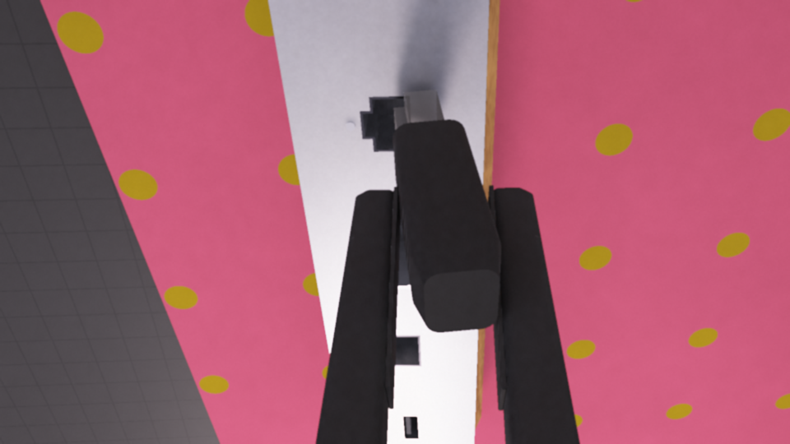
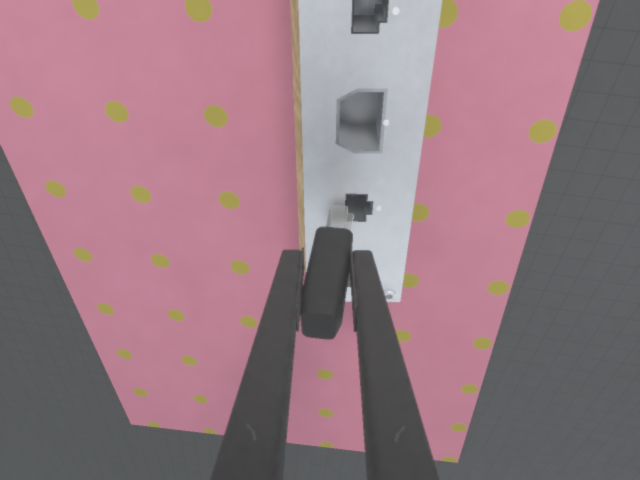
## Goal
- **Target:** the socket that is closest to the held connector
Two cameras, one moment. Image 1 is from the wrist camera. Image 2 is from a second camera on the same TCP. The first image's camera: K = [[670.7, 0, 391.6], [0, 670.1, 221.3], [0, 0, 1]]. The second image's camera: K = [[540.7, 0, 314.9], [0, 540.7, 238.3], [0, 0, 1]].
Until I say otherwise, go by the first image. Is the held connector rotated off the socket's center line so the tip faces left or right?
left
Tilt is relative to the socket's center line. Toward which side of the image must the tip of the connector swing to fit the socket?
Right
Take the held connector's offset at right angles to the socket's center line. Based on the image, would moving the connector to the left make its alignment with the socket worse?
No
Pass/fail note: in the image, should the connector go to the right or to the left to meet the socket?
To the left
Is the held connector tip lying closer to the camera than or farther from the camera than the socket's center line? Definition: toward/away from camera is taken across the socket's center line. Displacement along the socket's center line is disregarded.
closer
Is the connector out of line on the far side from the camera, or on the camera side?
On the camera side, 3.7 mm.
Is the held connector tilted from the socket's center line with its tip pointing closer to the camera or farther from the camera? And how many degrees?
farther, 1°
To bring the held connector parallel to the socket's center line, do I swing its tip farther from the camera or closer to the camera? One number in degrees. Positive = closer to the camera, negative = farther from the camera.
1
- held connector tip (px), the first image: (420, 115)
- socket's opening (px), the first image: (391, 124)
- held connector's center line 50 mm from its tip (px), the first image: (457, 281)
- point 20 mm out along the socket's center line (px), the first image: (385, 178)
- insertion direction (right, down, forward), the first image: [0.05, -0.63, 0.78]
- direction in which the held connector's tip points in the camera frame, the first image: [-0.07, -0.62, 0.78]
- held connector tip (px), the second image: (339, 216)
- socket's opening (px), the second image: (356, 208)
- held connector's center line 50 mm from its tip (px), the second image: (320, 315)
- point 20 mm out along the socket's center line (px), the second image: (358, 242)
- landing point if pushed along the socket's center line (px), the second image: (339, 213)
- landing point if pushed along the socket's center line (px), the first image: (421, 111)
